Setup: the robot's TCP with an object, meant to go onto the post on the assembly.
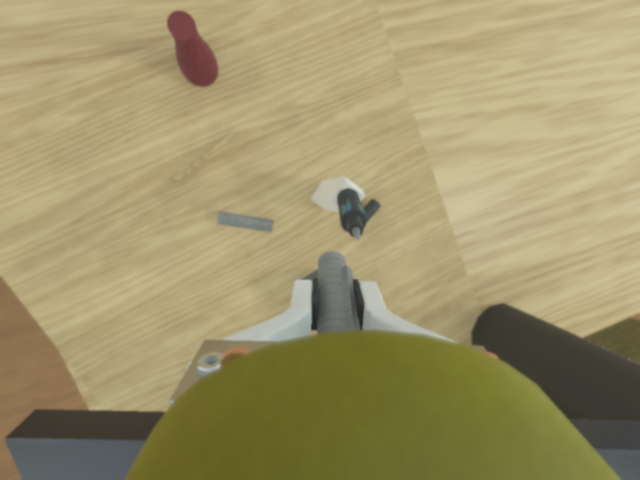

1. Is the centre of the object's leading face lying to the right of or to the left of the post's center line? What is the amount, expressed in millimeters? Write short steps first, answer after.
Leading end at (331, 261), post at (357, 237)
Gap along the axis ≈ 24.6 mm
Pushed straight on, it lands at (330, 235)
Its miss has a component of 26.7 px left
Scale that way ≈ 2.09 px/mm
Offset = 26.7 / 2.09 = 12.8 mm
Answer: left, 12.8 mm

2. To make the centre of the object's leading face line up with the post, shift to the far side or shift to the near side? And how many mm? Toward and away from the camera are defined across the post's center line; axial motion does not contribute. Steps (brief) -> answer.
Leading end at (331, 261), post at (357, 237)
Gap along the axis ≈ 24.6 mm
Pushed straight on, it lands at (330, 235)
Its miss has a component of 7.0 px to the near side
Scale that way ≈ 1.86 px/mm
Offset = 7.0 / 1.86 = 3.8 mm
Answer: far side, 3.8 mm

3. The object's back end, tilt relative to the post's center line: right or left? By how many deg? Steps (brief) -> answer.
Leading end at (331, 261)
30 mm back along its center line: (334, 321)
If it were straight, that would be at (335, 312)
The difference has a component of 2.3 px left
At about 3.18 px/mm, that's 2.3 / 3.18 = 0.7 mm
Its back end leans asin(0.7 / 30) = 1° that way, so its leading end points right
Answer: left, 1°

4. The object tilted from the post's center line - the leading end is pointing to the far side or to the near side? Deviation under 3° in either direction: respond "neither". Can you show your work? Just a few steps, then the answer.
Leading end at (331, 261)
30 mm back along its center line: (334, 321)
If it were straight, that would be at (335, 312)
The difference has a component of 9.3 px to the far side
At about 2.47 px/mm, that's 9.3 / 2.47 = 3.8 mm
Its back end leans asin(3.8 / 30) = 7° that way, so its leading end points to the near side
Answer: near side

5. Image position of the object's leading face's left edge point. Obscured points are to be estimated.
(318, 263)

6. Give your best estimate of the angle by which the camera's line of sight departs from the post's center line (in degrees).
27°

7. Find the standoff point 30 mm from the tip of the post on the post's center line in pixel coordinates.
(366, 272)

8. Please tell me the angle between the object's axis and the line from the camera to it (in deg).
39°

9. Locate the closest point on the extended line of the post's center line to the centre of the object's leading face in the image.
(364, 264)
